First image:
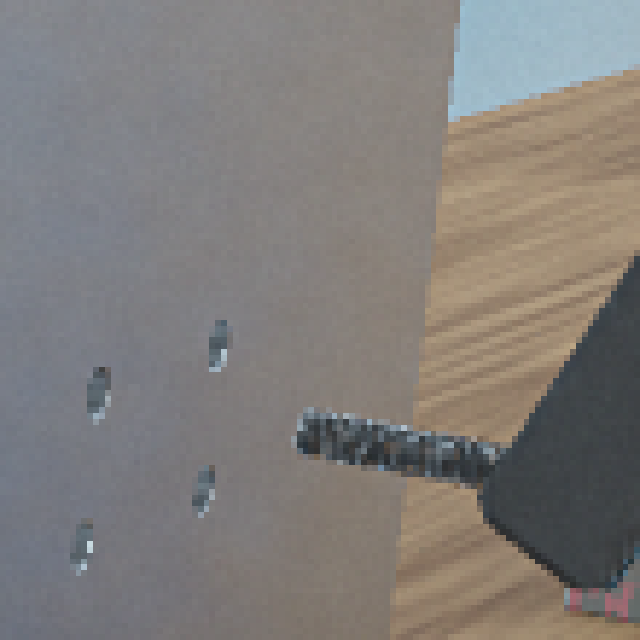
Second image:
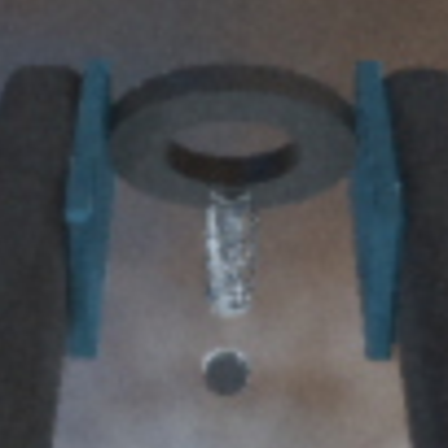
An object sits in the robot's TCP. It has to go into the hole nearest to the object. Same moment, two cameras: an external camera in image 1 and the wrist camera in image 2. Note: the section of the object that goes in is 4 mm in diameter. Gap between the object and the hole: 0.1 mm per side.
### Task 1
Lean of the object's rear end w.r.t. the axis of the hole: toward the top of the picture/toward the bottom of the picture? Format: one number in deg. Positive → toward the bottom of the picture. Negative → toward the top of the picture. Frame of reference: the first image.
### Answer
0.0
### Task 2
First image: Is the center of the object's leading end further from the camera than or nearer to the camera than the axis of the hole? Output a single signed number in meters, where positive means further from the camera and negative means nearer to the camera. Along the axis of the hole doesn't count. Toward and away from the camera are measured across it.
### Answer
0.0000
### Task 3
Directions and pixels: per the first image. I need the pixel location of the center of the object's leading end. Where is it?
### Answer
[303, 431]
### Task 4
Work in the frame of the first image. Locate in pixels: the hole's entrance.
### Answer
[97, 393]
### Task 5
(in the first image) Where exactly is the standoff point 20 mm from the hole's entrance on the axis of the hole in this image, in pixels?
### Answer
[329, 436]
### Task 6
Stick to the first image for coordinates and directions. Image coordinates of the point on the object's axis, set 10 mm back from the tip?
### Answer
[423, 454]
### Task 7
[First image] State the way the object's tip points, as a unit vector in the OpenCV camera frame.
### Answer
[-0.86, -0.17, 0.49]
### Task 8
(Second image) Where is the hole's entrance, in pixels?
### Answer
[226, 372]
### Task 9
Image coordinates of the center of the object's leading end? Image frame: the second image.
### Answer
[228, 294]
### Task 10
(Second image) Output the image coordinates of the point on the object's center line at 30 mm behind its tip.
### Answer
[232, 117]
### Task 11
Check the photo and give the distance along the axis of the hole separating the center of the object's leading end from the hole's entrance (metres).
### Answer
0.0178 m
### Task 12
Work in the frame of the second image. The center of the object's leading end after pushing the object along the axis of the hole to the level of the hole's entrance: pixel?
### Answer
[226, 372]
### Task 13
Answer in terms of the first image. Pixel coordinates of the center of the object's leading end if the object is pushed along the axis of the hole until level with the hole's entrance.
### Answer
[97, 393]
